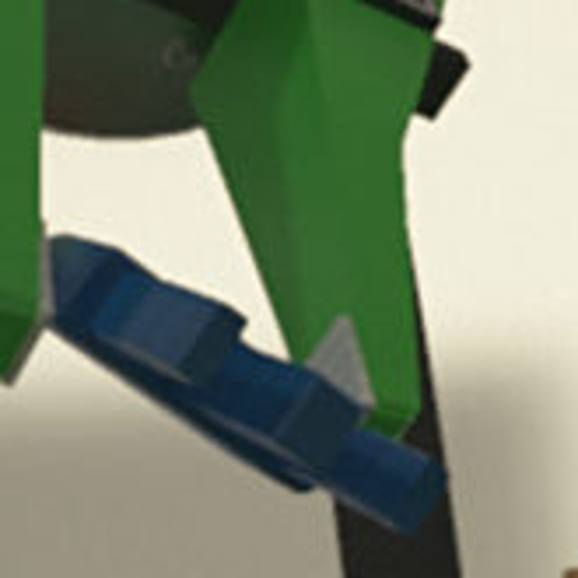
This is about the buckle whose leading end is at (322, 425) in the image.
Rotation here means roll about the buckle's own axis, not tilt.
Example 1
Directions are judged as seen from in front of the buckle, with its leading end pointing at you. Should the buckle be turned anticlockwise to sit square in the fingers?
Yes
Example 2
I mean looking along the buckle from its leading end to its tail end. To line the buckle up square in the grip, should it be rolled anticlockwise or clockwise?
Anticlockwise
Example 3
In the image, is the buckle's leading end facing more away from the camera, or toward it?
Toward
